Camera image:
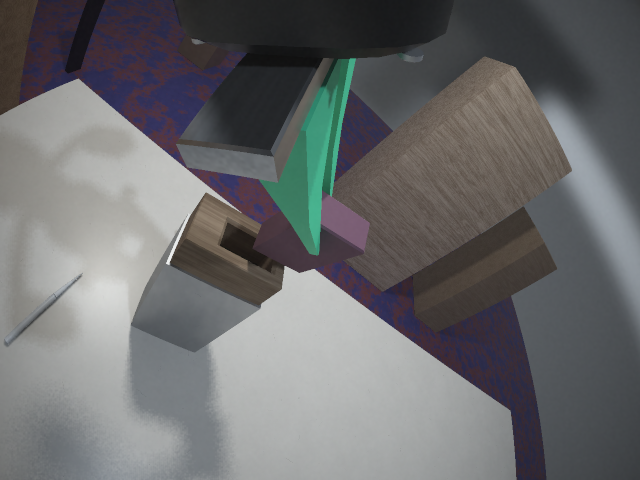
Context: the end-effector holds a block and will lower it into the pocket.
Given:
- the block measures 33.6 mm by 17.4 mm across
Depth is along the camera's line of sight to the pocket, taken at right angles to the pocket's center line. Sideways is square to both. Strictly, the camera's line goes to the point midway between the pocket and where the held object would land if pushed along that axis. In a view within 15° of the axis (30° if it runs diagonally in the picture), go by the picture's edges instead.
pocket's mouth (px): (250, 245)
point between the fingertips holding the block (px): (319, 236)
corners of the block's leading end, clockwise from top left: (262, 225), (304, 249), (297, 271), (253, 248)
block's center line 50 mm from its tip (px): (331, 225)
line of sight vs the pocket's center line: 45 degrees
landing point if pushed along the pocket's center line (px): (272, 255)

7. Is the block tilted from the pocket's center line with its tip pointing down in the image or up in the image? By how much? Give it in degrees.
up, 8 degrees

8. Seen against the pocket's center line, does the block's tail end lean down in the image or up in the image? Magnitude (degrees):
down, 8 degrees

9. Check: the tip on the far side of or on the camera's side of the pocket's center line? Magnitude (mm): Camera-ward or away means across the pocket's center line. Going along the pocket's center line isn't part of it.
far side, 8.7 mm

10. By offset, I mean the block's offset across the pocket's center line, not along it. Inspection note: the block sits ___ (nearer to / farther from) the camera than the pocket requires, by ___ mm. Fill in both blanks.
Farther from, 8.7 mm

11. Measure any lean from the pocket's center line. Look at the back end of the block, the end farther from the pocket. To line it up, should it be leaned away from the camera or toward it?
Away

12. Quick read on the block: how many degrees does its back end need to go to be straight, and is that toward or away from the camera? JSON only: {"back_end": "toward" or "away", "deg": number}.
{"back_end": "away", "deg": 18}
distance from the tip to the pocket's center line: 15.9 mm
